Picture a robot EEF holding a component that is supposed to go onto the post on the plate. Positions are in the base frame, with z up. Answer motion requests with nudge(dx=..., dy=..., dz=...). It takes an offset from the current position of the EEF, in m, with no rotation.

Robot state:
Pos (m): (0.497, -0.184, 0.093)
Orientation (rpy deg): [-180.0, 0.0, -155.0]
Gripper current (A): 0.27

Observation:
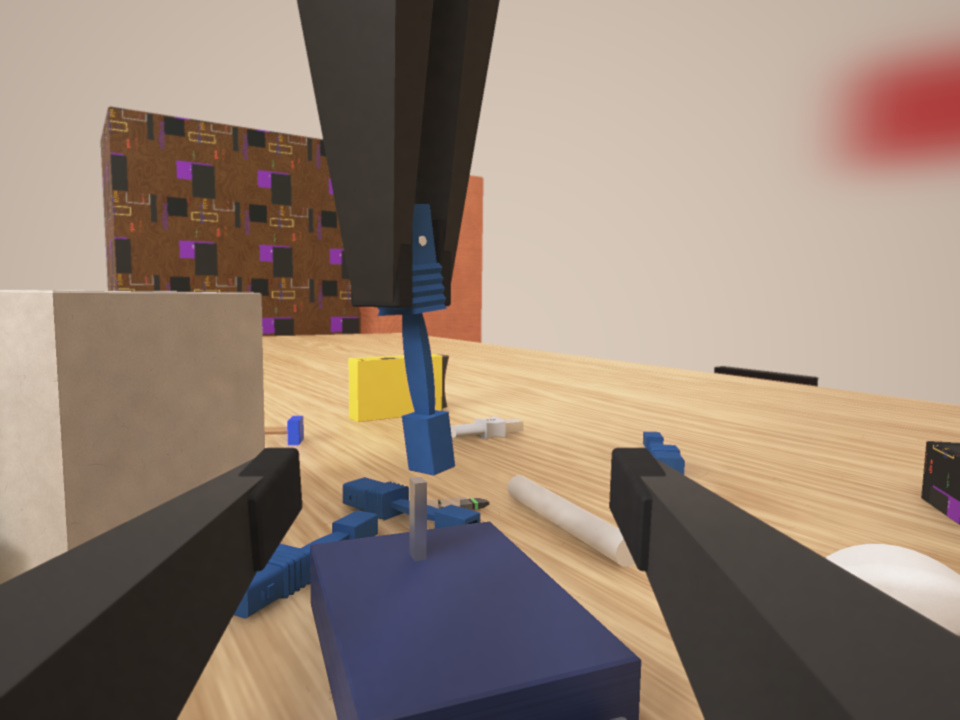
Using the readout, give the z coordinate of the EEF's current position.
0.093 m
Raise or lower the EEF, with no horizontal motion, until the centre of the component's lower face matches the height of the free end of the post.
nudge(dx=0.000, dy=0.000, dz=-0.006)
